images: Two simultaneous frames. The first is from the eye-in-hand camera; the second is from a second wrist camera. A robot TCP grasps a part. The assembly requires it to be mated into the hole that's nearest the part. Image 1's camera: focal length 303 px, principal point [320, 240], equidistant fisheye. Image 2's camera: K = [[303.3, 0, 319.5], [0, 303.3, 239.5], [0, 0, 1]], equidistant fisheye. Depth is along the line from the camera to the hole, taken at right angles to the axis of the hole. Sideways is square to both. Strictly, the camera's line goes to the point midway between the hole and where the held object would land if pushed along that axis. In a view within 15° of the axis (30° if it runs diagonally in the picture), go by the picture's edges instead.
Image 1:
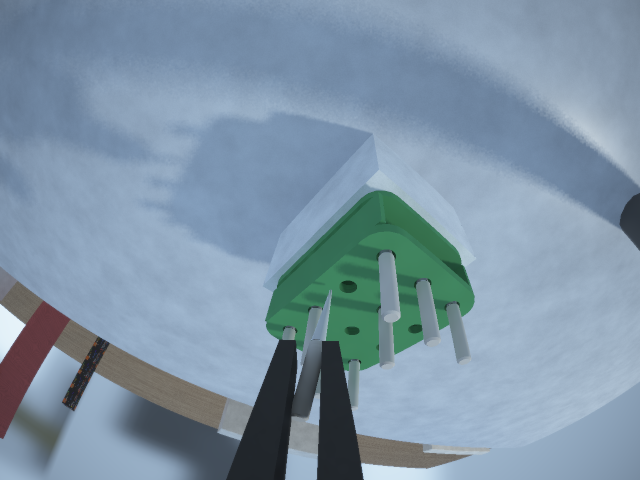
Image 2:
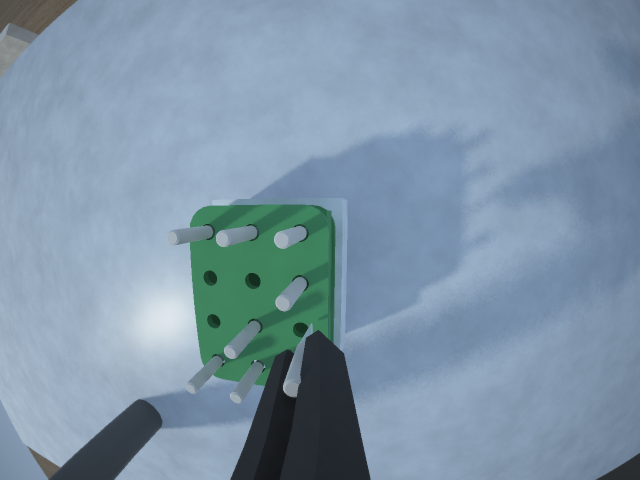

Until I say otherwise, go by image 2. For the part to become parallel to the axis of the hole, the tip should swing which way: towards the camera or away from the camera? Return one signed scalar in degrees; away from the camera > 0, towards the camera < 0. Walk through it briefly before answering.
If it were straight, the part would be seen about 24° from end-on
It's seen about 20° from end-on
Its back end leans 24 - 20 = 4° towards the camera, so its tip points away from the camera
Answer: -4
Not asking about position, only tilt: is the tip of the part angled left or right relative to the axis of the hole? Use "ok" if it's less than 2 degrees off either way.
left
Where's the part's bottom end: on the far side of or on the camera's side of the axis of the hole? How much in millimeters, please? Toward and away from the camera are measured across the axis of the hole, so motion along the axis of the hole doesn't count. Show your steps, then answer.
Image 2: tip at [311, 324], hole at [300, 330]
Image 1: tip at [330, 290], hole at [348, 286]
Let g be the gap along the axis, d the offset away from image 2's camera, and s the offset to the right in image 2
s ≈ 4.3 mm
In image 2 it looks -5.8 mm out along the axis: 0.43 g + 0.9 d - 0.02 s = -5.8
In image 1 it looks 2.4 mm out along the axis: 0.72 g - 0.31 d - 0.62 s = 2.4
Solving: g = 3.6 mm, d = -8.1 mm
Answer: camera's side, 8.1 mm
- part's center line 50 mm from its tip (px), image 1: [310, 370]
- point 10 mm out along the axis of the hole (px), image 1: [347, 300]
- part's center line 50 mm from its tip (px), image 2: [301, 361]
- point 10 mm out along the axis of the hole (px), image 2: [297, 336]
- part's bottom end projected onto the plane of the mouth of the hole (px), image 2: [312, 322]
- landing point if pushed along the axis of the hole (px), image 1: [331, 285]
